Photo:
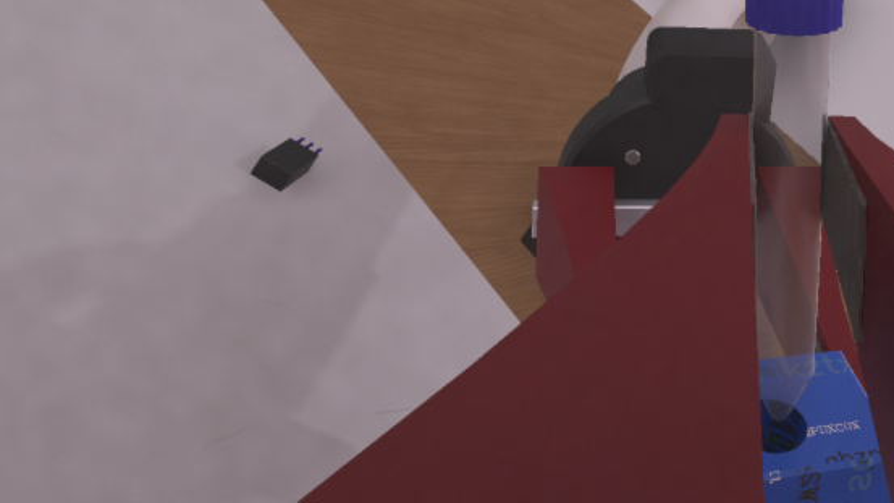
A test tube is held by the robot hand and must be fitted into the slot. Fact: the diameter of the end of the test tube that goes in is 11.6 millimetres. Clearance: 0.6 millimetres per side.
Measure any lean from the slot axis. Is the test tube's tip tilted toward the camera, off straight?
No.
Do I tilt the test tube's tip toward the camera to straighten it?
Yes.
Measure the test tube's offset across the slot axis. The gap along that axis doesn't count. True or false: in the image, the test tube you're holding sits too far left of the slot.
False
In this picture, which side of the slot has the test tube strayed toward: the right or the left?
It has strayed toward the right.
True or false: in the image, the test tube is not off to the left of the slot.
True
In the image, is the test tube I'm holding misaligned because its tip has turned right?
Yes
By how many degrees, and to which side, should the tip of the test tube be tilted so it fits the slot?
4° to the left
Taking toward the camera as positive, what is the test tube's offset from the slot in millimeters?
-2 mm
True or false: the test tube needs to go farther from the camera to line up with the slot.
False
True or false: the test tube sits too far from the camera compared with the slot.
True
